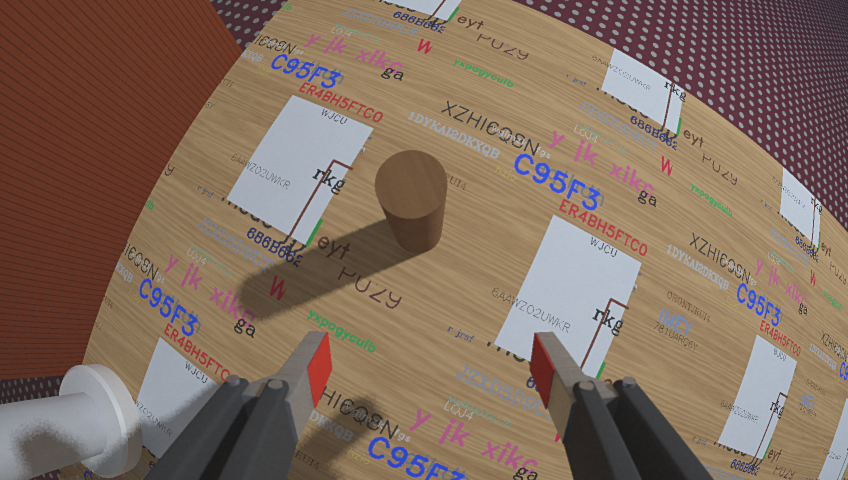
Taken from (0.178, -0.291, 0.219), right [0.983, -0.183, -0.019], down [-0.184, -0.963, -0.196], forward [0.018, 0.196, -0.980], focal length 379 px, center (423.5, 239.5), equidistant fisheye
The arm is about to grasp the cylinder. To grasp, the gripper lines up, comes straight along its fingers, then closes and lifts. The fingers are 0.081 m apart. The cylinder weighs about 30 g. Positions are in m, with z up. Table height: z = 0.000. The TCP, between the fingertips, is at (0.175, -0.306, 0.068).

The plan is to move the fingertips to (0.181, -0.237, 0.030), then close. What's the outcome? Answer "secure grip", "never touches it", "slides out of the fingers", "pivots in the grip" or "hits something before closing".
secure grip

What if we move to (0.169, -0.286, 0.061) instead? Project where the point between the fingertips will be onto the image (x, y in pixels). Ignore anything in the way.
(407, 306)

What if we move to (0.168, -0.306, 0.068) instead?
(413, 357)

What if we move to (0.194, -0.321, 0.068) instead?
(483, 379)

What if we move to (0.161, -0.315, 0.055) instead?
(401, 376)
